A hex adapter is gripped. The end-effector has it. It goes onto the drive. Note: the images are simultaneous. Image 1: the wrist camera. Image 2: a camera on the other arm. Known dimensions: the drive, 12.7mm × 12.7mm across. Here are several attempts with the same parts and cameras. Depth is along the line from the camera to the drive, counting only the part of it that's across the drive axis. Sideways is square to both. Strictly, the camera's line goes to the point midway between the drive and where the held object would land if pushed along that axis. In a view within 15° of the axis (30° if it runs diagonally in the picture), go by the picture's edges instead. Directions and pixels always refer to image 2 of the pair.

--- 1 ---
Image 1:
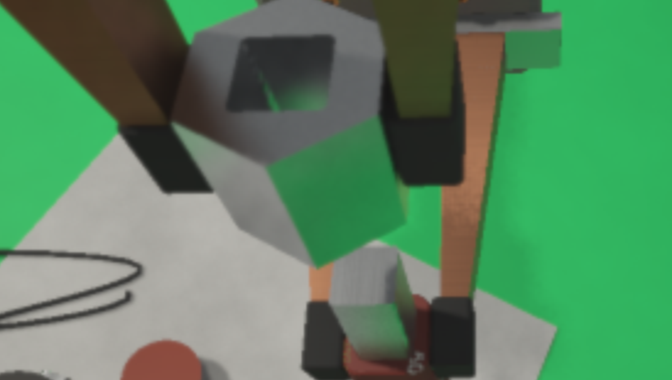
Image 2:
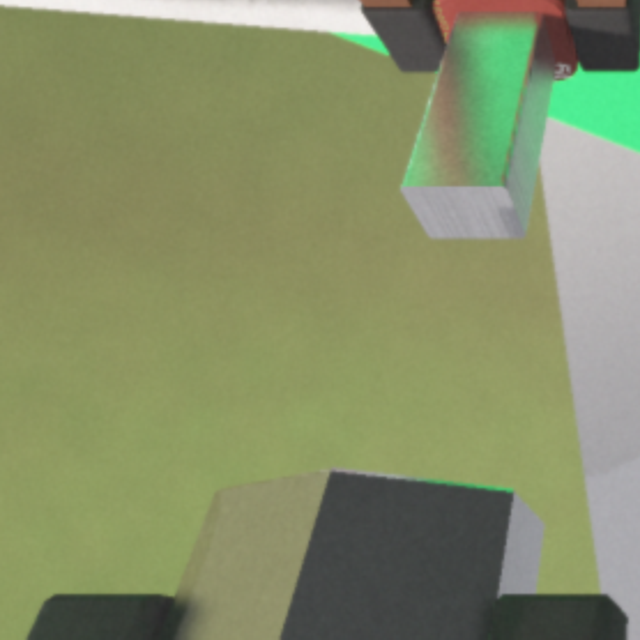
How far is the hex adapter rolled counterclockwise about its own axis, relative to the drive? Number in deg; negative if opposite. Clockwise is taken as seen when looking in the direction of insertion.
0

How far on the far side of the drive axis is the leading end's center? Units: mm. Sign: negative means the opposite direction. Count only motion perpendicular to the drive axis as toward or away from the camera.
0.0

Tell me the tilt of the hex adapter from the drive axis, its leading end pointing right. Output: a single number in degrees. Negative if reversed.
0
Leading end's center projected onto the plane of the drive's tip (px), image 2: [466, 213]

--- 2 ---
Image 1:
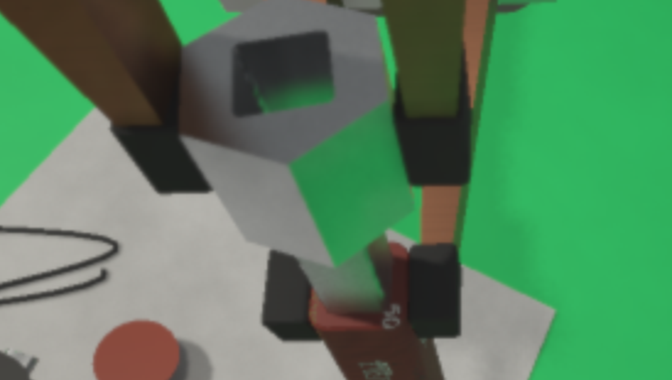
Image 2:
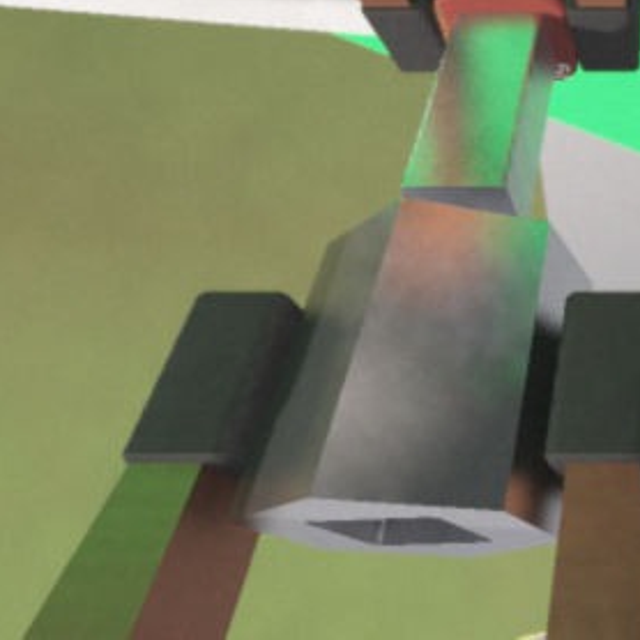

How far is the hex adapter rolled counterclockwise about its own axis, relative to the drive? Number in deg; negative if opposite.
10

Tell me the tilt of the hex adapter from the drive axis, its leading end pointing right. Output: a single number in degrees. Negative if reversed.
0
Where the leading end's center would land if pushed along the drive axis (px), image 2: [478, 214]

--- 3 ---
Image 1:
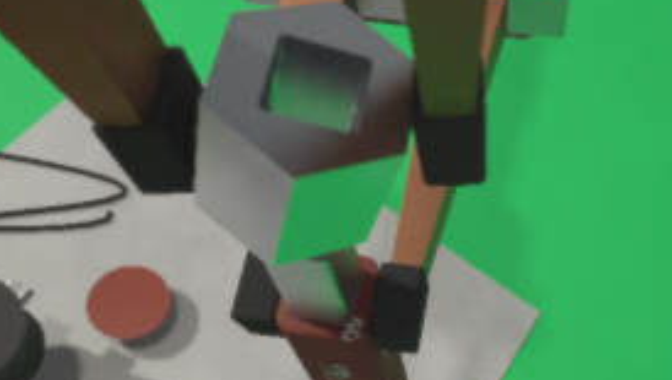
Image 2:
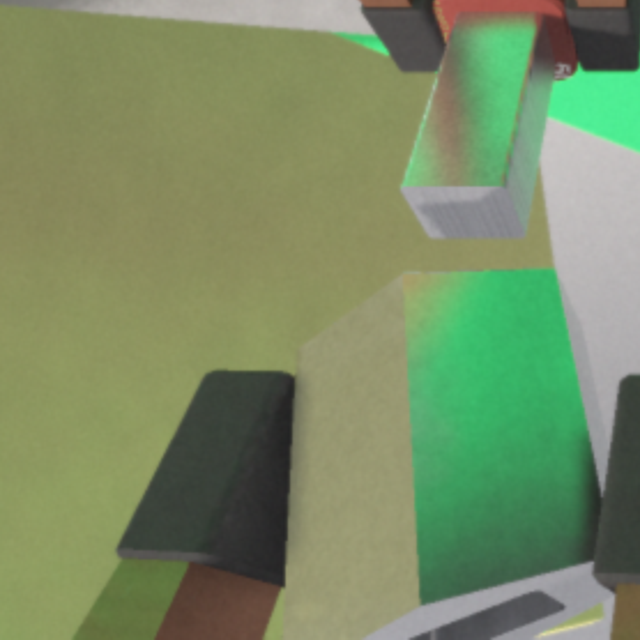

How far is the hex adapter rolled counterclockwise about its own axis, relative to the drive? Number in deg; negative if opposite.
3

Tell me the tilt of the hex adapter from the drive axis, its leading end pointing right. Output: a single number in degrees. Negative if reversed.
-16
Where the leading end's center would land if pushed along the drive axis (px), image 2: [480, 214]
